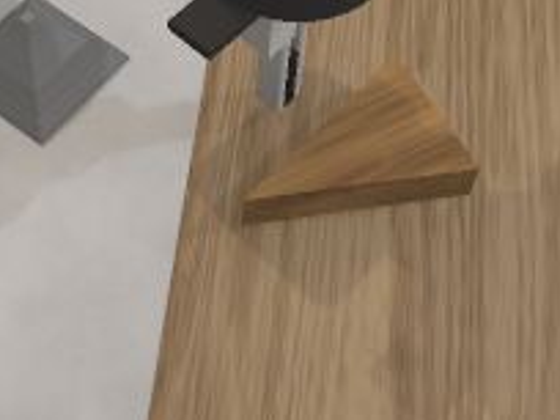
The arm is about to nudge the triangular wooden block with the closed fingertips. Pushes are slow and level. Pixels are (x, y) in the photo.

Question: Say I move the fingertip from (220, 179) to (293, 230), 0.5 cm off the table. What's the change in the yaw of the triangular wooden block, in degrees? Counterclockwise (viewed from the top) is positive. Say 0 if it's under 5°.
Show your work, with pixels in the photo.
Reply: In the photo, it goes mostly right.
The center of mass is at (371, 152). Projected to the push's height, it's at (369, 160).
The push's line passes below the center of mass.
Pushing right, below the center of mass, turns it counterclockwise.
Answer: 23
